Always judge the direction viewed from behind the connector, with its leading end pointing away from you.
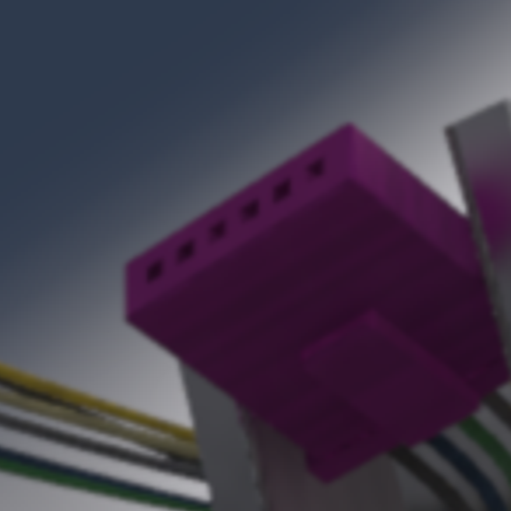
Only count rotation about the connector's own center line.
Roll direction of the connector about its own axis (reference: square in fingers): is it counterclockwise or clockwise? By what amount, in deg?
Clockwise, 9.2 deg
